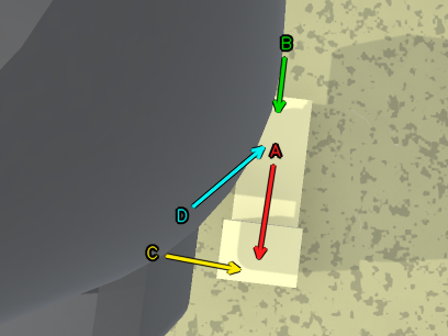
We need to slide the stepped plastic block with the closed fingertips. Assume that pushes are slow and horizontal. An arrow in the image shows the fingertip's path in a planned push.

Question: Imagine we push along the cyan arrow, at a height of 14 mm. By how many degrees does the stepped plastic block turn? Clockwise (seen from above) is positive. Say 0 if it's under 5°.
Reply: 27
